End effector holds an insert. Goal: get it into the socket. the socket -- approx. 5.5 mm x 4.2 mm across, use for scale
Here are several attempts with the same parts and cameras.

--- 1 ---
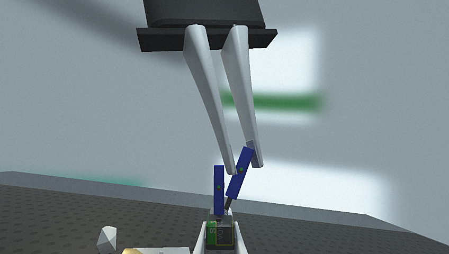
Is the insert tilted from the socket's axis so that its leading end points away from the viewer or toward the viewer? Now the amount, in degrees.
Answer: 0 deg
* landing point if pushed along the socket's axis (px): (226,219)
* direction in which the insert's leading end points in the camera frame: [-0.37, 0.91, -0.15]

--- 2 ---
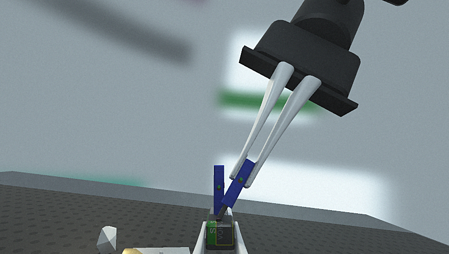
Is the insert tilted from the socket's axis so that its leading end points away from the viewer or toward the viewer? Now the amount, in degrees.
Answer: 14 deg toward
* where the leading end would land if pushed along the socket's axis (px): (219,219)
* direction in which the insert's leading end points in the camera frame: [-0.52, 0.79, -0.33]

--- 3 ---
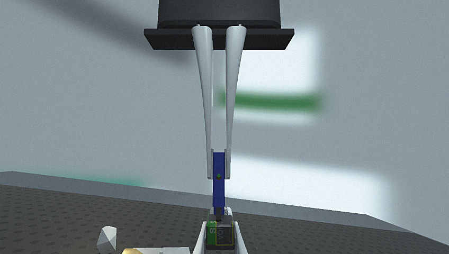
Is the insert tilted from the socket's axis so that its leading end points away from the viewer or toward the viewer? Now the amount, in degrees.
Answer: 0 deg
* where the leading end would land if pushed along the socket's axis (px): (218,220)
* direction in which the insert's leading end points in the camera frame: [0.00, 0.99, -0.16]
